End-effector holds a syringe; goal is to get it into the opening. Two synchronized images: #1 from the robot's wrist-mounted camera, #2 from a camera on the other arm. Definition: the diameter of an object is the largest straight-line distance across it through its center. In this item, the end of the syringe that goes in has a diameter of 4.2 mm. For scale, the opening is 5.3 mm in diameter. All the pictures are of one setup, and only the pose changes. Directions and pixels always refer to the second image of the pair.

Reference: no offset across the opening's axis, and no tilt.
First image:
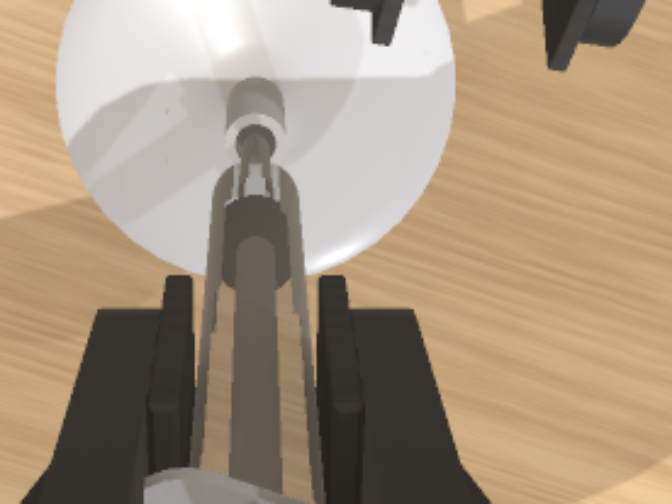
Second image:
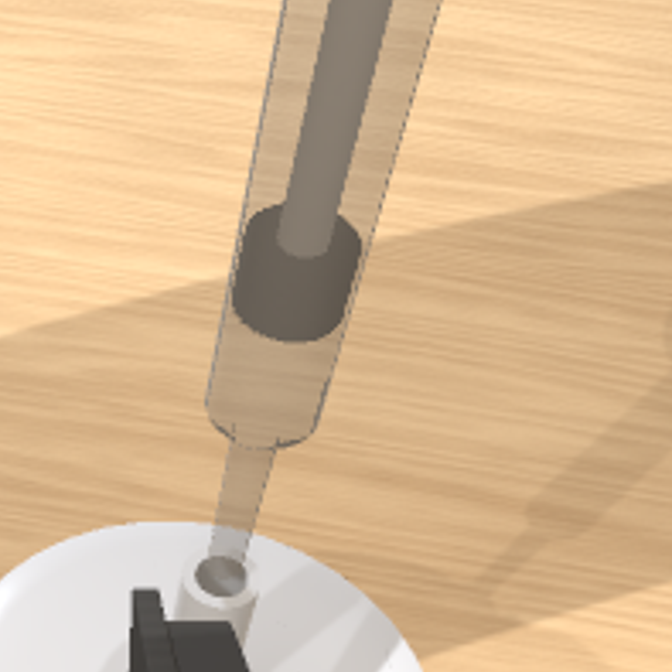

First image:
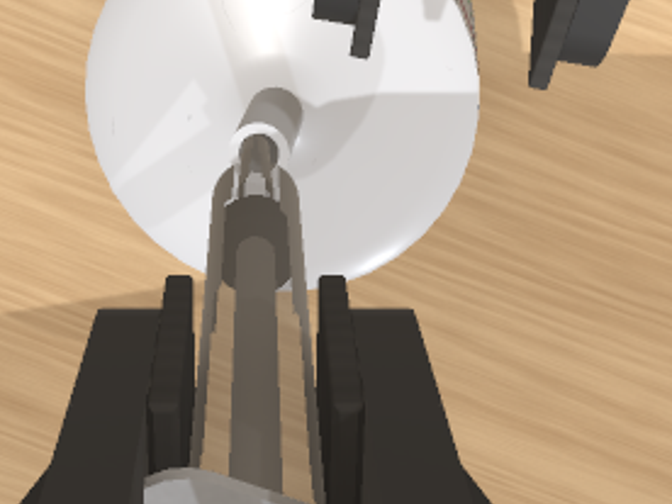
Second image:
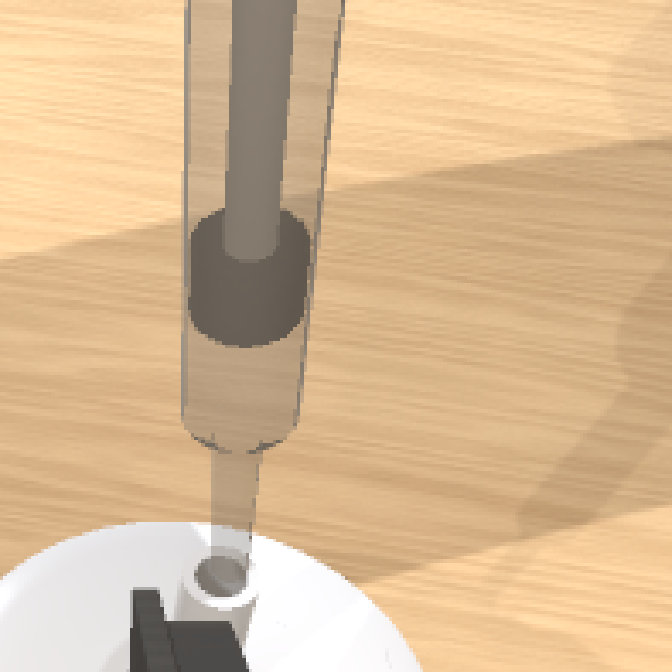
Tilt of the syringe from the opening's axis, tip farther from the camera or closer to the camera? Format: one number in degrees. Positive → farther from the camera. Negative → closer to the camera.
2

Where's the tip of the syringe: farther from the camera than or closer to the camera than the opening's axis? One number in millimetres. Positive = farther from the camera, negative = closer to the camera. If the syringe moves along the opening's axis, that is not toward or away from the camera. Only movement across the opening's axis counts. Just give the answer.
-1.4
